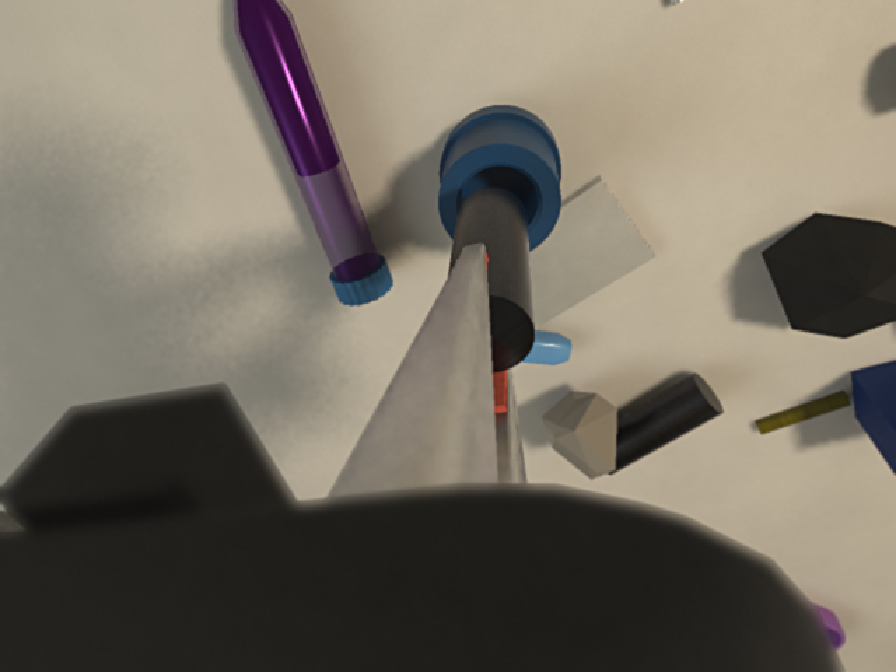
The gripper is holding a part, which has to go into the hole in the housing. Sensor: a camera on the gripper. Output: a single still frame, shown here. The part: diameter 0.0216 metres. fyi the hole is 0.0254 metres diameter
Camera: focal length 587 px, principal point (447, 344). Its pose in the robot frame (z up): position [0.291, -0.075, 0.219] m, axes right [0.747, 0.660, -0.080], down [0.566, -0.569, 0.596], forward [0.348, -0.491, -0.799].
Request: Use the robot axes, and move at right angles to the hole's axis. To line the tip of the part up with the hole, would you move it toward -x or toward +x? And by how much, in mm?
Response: 2.4 mm +x

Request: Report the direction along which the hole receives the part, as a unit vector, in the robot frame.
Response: [0.00, 0.00, -1.00]

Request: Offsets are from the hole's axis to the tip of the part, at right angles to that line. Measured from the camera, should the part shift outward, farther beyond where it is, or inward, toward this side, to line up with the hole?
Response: Outward

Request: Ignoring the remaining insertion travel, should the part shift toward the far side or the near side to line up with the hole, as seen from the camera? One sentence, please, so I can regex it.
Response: It should shift toward the far side.

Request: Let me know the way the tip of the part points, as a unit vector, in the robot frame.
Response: [0.00, 0.00, -1.00]

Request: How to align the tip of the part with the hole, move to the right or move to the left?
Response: Right

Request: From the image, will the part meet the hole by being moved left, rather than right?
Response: No

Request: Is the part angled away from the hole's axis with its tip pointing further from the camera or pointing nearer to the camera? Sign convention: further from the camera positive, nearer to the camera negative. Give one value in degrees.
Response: 0

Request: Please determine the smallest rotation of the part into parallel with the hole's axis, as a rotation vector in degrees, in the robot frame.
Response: [0, 0, 0]

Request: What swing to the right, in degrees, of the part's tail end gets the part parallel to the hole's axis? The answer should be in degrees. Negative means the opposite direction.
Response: 0

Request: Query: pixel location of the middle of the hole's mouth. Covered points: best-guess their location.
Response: (499, 205)

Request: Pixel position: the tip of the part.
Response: (491, 220)

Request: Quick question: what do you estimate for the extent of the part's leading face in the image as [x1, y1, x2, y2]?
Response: [456, 187, 527, 252]

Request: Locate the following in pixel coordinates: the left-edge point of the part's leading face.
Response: (456, 220)

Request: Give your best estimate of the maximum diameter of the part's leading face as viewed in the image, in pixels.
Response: 70

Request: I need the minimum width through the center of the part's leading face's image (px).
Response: 65

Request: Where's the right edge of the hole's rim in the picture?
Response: (538, 206)

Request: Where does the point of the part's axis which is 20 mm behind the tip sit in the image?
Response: (490, 251)

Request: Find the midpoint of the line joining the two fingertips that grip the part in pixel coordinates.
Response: (487, 298)

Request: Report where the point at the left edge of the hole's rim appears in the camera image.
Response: (460, 205)

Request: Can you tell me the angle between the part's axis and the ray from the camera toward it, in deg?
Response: 25

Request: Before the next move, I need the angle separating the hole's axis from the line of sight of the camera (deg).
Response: 23

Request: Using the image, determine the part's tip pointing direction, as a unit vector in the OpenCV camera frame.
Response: [0.08, -0.60, 0.80]

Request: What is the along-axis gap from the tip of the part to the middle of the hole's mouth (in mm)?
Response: 14.5

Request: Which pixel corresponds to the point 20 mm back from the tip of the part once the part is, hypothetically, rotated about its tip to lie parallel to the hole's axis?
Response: (490, 251)

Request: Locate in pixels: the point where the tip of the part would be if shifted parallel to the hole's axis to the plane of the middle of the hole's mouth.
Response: (492, 201)

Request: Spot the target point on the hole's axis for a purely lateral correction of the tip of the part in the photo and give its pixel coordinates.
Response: (498, 224)

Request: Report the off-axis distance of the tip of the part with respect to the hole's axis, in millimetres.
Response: 2.5
